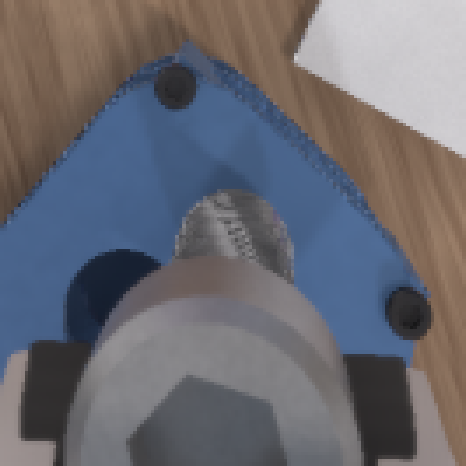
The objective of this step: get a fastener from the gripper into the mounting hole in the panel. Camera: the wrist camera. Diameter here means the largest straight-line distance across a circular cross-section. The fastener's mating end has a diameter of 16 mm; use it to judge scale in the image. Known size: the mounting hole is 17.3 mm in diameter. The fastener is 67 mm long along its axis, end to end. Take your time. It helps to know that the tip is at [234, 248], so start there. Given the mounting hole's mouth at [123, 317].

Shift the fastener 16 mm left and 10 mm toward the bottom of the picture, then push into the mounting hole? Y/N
No. Swing the fastener's back end 3 degrees right, pivoting on its tip. Then make that move, and push it straight in.
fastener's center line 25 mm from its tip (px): [228, 306]
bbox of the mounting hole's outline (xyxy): [62, 249, 185, 387]
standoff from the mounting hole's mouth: 3 mm
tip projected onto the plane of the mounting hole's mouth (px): [234, 243]
